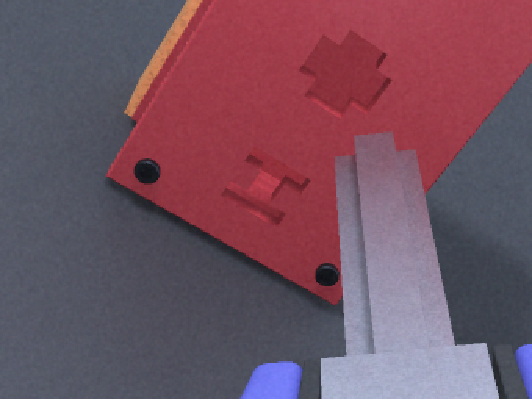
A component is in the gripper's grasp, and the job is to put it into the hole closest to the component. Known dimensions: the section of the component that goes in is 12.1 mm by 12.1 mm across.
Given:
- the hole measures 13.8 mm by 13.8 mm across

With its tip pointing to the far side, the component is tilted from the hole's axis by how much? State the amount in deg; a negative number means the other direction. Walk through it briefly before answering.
Tip at (376, 169)
50 mm back along its center line: (403, 377)
If it were straight, that would be at (384, 367)
The difference has a component of 10.1 px to the far side
At about 7.2 px/mm, that's 10.1 / 7.2 = 1.4 mm
Its back end leans asin(1.4 / 50) = 2° that way, so its tip points to the near side
So: -2

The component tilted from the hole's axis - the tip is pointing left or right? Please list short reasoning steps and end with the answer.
Tip at (376, 169)
50 mm back along its center line: (403, 377)
If it were straight, that would be at (384, 367)
The difference has a component of 18.6 px right
At about 8.99 px/mm, that's 18.6 / 8.99 = 2.1 mm
Its back end leans asin(2.1 / 50) = 2° that way, so its tip points left
So: left

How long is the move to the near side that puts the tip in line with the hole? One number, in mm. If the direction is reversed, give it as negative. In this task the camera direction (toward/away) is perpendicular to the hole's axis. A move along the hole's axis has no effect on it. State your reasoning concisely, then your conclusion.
Tip at (376, 169), hole at (345, 75)
Gap along the axis ≈ 24.3 mm
Pushed straight in, it lands at (373, 106)
Its miss has a component of 31.2 px to the far side
Scale that way ≈ 5.63 px/mm
Offset = 31.2 / 5.63 = 5.5 mm
So: +5.5

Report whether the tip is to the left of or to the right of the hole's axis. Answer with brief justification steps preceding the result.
Tip at (376, 169), hole at (345, 75)
Gap along the axis ≈ 24.3 mm
Pushed straight in, it lands at (373, 106)
Its miss has a component of 27.4 px right
Scale that way ≈ 5.93 px/mm
Offset = 27.4 / 5.93 = 4.6 mm
So: right

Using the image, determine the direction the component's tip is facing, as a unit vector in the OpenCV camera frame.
[-0.06, -0.57, 0.82]
